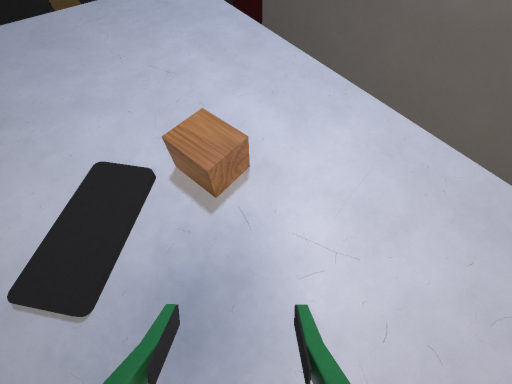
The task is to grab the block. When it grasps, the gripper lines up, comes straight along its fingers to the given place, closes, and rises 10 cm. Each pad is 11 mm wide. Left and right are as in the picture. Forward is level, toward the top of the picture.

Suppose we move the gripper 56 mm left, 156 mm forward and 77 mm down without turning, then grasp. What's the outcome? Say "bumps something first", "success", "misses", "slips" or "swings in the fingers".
bumps something first

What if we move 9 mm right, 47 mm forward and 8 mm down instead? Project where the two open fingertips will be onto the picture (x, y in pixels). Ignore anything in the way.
[209, 228] and [300, 228]

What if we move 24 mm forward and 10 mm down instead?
[191, 268] and [288, 268]

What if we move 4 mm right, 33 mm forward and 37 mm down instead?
[208, 264] and [288, 264]

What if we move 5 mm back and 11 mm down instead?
[183, 328] and [292, 328]
